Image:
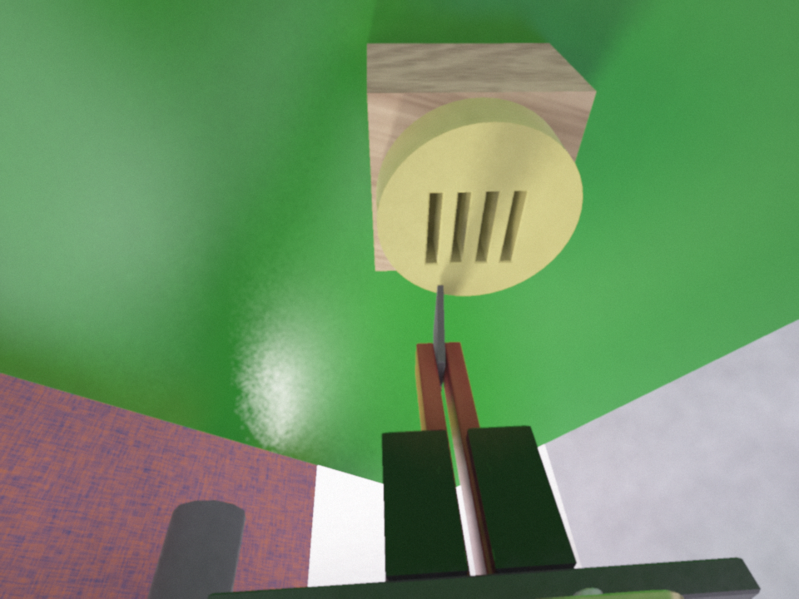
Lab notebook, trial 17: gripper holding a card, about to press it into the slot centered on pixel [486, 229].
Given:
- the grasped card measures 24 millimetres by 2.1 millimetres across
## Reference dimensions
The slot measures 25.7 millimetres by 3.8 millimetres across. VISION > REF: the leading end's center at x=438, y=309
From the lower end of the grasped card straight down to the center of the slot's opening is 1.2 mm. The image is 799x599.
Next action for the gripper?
Swing the card's tail end 6° right, pivoting on its leading end. Shift the card 20.9 mm right and 28.4 mm closer to the camera. Then push it straight in.
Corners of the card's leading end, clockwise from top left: x=437, y=284, x=443, y=284, x=438, y=332, x=433, y=332
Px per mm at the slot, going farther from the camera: 2.6
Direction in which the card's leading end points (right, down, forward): [0.04, -0.70, 0.71]
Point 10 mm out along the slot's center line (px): x=493, y=250
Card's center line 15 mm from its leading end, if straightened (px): x=443, y=342
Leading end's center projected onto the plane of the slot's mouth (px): x=437, y=307
